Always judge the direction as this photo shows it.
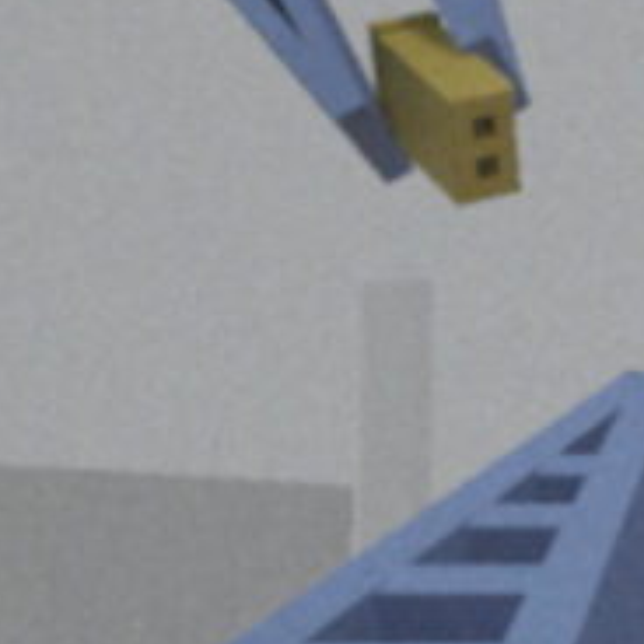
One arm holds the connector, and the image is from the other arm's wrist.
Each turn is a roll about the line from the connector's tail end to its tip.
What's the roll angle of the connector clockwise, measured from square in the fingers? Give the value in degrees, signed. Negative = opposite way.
24
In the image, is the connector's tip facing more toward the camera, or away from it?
toward
